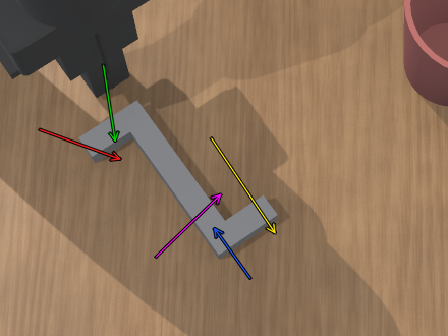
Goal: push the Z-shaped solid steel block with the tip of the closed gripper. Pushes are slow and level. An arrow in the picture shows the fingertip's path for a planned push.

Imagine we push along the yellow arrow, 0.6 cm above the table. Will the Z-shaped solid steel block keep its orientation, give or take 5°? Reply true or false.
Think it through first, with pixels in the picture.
The push goes from (211, 138) to (274, 232).
In the picture, it goes mostly down.
The center of mass is at (177, 178).
The push's line passes right of the center of mass.
Pushing down, right of the center of mass, turns it clockwise.
Answer: false
